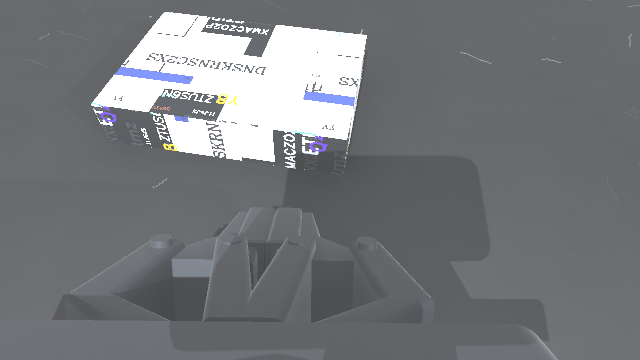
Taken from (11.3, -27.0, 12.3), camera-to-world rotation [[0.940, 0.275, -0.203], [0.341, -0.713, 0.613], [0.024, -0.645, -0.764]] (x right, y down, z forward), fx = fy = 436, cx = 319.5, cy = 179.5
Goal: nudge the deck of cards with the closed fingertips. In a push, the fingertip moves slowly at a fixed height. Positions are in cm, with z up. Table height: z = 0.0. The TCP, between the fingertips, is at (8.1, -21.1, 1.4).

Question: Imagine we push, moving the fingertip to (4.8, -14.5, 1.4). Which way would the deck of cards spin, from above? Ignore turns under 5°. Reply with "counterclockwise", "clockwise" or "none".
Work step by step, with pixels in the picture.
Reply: The push goes from (276, 248) to (265, 87).
In the picture, it goes mostly up.
The center of mass is at (244, 85). Projected to the push's height, it's at (243, 76).
The push's line passes right of the center of mass.
Pushing up, right of the center of mass, turns it counterclockwise.
Answer: counterclockwise

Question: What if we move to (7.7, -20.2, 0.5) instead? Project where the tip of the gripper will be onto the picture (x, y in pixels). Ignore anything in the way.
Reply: (275, 233)

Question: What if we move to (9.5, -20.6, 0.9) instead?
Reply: (324, 256)

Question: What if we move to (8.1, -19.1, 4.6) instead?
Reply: (300, 120)
